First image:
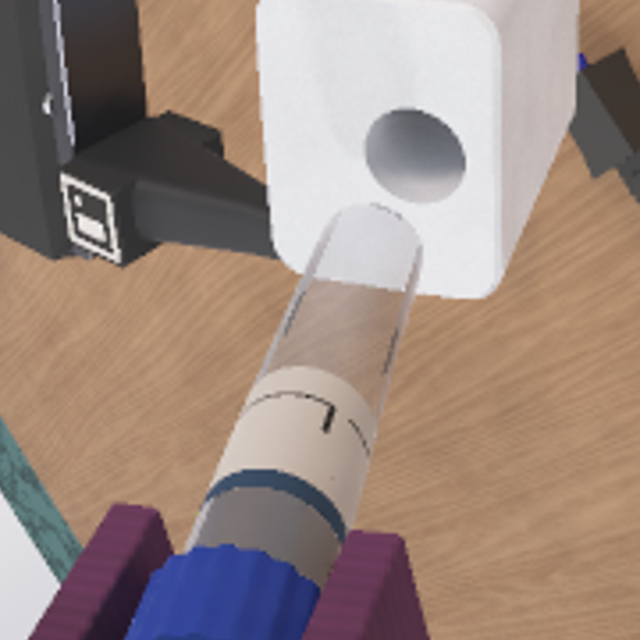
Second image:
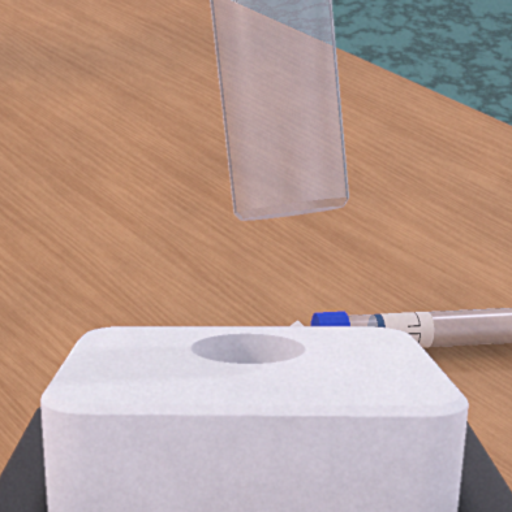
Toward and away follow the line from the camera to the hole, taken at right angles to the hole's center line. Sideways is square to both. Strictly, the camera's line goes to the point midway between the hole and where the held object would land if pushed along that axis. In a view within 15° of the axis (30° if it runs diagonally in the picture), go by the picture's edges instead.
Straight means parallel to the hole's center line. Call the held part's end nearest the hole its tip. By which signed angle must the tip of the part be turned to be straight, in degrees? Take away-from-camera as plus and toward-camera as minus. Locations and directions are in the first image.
-11°

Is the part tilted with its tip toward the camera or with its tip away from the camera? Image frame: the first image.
It's tilted 11° with its tip away from the camera.

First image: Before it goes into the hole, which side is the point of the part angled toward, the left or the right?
It's angled toward the left.

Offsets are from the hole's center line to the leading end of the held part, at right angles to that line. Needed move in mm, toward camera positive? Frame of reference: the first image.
5 mm

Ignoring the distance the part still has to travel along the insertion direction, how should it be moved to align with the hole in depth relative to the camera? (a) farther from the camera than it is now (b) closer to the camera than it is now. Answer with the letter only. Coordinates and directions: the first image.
b

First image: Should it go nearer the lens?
Yes
